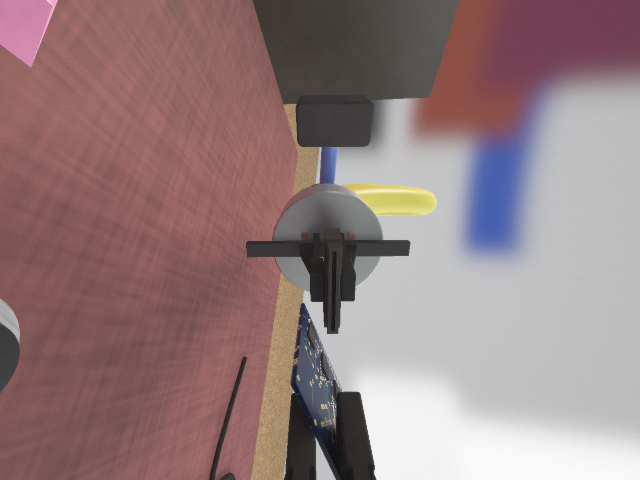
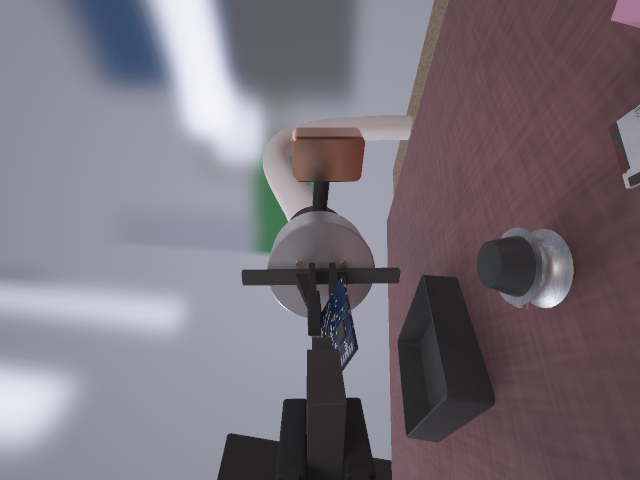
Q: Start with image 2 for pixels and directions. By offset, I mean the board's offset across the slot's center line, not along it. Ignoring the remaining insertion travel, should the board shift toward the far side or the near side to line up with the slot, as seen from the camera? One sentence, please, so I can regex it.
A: It should shift toward the near side.
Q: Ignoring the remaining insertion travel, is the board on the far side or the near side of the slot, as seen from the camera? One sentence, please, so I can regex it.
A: It is on the far side.
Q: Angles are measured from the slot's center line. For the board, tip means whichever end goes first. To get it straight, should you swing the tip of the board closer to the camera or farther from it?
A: closer
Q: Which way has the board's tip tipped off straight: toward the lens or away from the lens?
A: Away from the lens, by 9.4°.
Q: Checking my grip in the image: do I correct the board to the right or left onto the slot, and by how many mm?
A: Left, 5.3 mm
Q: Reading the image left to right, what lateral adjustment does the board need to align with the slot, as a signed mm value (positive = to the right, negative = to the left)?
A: -5.3 mm
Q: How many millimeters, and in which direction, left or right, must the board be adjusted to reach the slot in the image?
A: 5.3 mm, left
